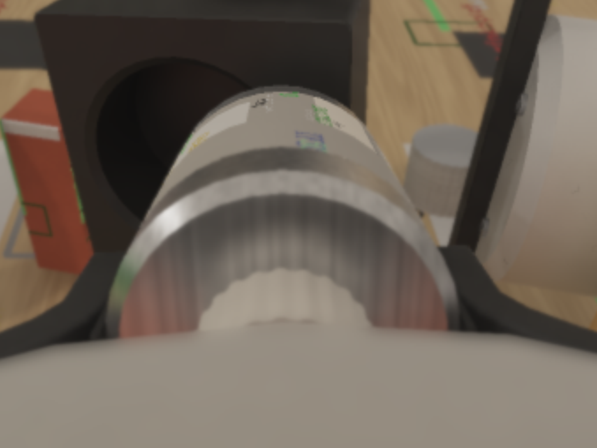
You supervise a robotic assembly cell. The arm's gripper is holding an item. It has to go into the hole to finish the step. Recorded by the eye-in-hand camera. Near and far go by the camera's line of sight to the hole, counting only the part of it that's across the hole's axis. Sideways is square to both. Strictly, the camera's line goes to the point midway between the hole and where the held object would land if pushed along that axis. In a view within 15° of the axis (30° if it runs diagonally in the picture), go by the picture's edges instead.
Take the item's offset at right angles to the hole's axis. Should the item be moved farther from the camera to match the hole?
Yes

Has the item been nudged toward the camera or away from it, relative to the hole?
Toward it

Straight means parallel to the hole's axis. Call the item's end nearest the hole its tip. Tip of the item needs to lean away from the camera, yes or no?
No

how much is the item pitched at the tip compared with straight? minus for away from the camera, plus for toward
-17°

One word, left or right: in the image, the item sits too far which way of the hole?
right

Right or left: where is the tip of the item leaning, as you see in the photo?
left

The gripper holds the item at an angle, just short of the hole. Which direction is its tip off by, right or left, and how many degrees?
Left, 5 degrees
